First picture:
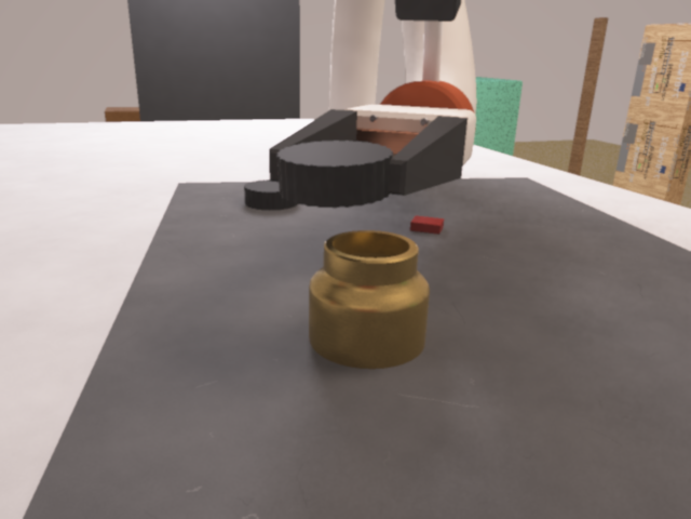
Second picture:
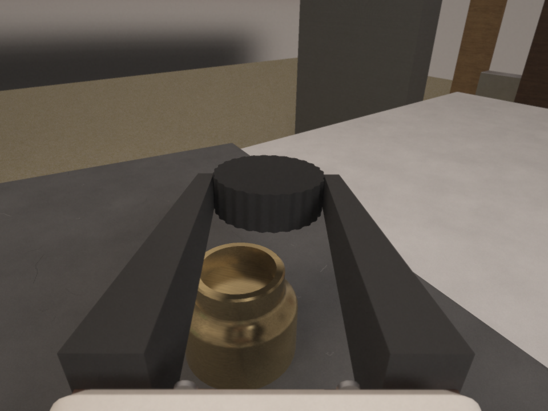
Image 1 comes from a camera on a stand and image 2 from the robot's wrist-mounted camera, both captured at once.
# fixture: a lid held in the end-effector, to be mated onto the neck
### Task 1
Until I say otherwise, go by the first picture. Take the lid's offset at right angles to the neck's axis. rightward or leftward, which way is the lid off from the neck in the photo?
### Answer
leftward

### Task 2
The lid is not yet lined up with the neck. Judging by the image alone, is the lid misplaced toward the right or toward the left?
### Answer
Toward the left

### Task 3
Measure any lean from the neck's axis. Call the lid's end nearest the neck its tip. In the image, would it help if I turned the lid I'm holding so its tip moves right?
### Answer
No

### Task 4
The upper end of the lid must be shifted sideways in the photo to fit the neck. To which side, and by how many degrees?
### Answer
Right, 2°

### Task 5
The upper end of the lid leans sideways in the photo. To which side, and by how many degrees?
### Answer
Left, 2°

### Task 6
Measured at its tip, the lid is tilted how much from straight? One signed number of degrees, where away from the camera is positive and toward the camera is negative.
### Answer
+3°

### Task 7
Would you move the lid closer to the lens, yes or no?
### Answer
No
